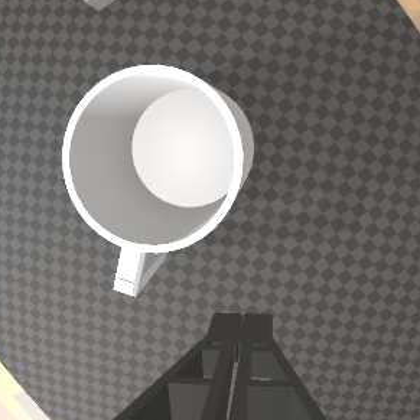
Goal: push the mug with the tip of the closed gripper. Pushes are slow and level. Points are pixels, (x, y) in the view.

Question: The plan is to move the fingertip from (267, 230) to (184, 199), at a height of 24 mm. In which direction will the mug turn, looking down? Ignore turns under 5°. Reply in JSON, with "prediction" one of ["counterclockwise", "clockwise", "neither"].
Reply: {"prediction": "clockwise"}

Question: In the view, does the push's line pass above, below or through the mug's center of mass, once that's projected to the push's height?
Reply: Below it

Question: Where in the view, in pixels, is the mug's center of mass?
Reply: (172, 163)

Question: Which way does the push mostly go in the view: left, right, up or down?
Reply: left
